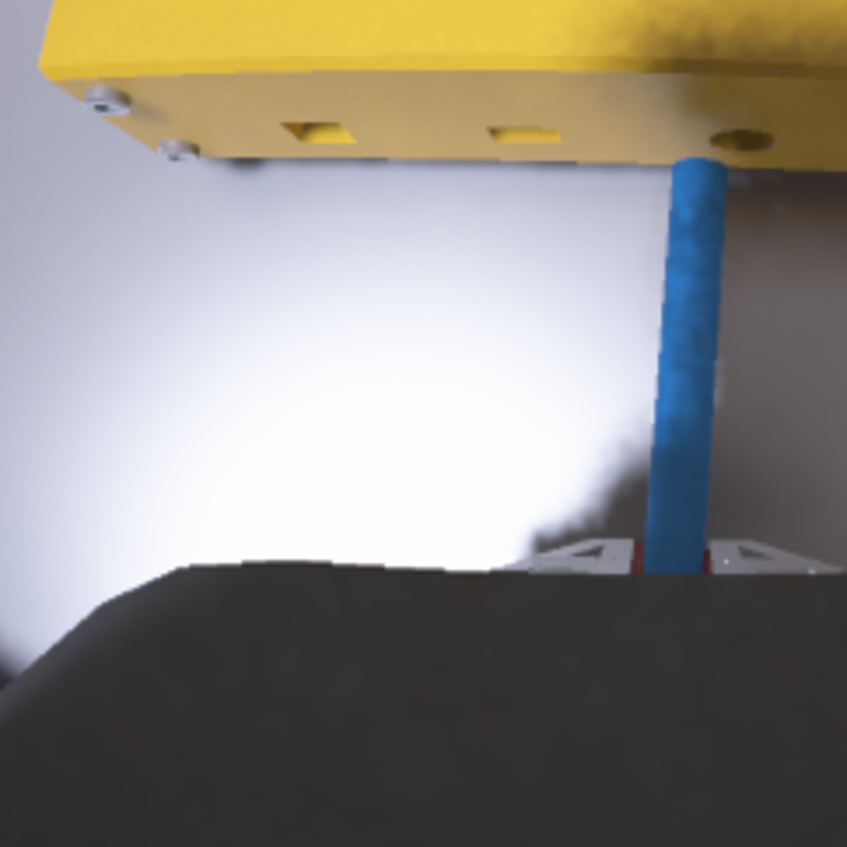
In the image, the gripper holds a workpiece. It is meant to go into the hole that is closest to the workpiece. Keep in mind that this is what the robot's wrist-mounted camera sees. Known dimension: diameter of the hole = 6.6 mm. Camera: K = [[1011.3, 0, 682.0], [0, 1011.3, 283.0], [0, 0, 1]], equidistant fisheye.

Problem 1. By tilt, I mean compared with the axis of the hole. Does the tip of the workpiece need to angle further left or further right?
Further left
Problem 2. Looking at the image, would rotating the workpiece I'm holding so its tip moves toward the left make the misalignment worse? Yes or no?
No
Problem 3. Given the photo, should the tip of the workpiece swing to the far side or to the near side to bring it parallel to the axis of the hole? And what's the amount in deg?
Near side, 3 degrees
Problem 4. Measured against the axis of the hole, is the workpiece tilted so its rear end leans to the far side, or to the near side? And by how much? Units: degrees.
Near side, 3 degrees
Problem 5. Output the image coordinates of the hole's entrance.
[743, 141]
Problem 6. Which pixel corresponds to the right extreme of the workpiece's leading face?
[728, 169]
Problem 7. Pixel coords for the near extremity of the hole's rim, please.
[744, 130]
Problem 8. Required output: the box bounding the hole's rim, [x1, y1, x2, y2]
[710, 130, 777, 151]
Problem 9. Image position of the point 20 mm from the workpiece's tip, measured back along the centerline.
[686, 369]
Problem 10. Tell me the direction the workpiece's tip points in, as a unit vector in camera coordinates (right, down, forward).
[0.07, -0.97, 0.23]
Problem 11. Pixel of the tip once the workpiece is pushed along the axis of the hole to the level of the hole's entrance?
[701, 140]
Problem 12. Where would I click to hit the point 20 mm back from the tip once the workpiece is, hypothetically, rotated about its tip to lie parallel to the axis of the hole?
[694, 371]
